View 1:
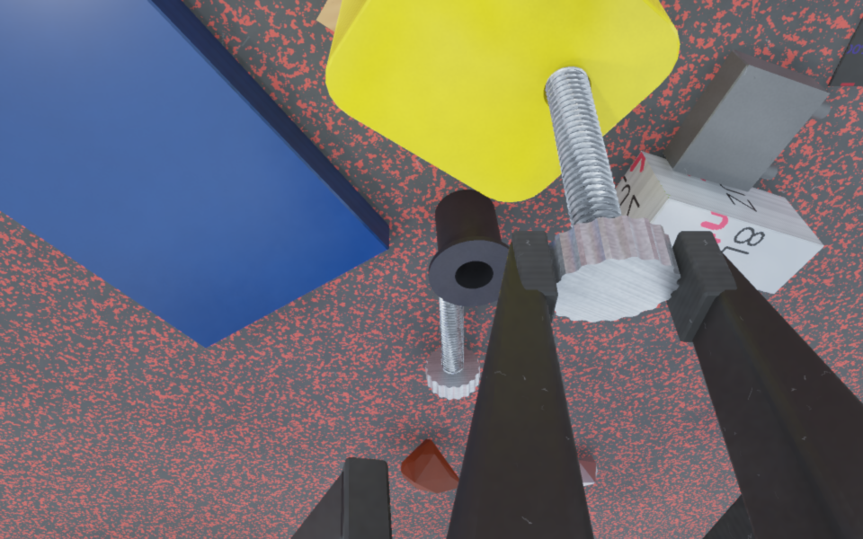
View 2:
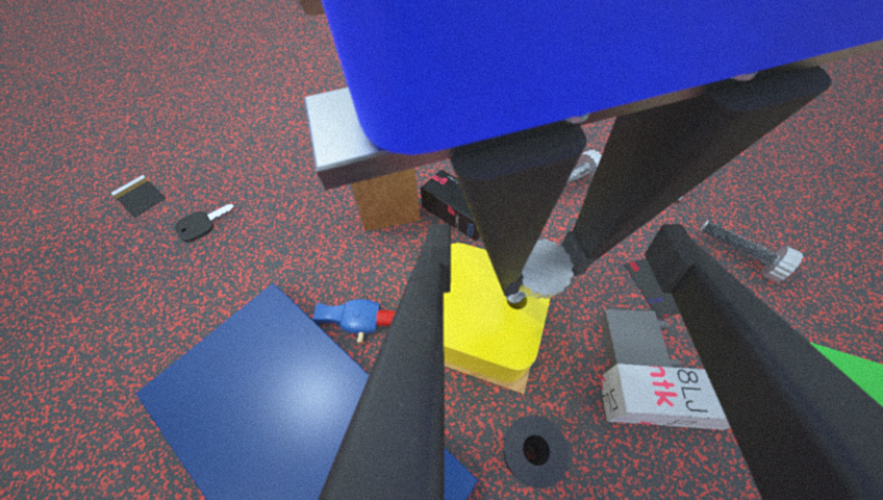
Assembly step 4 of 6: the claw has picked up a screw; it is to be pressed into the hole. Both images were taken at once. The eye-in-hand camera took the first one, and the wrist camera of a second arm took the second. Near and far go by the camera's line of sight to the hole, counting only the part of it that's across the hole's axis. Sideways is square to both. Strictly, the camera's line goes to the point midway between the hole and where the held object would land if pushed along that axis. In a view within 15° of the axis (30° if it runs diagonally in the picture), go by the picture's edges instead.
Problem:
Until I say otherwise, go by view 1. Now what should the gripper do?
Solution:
Tilt the screw's tail end 3° to the right and 11° toward the viewer, pivoting on its tip. Shift the screw 3.3 mm away from the viewer. Then guide it straight in.
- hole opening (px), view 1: [567, 90]
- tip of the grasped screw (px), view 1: [566, 82]
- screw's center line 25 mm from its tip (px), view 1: [584, 164]
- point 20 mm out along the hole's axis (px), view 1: [581, 140]
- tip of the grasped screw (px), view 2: [513, 294]
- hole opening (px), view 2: [516, 299]
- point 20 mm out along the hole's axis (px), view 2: [522, 285]
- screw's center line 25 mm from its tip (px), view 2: [525, 283]
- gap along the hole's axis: 1.7 mm
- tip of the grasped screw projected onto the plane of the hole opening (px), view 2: [513, 295]
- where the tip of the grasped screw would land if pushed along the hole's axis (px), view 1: [565, 78]

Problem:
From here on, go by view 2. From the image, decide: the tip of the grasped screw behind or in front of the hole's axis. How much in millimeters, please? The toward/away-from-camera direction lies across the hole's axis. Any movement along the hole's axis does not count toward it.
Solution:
1.8 mm behind
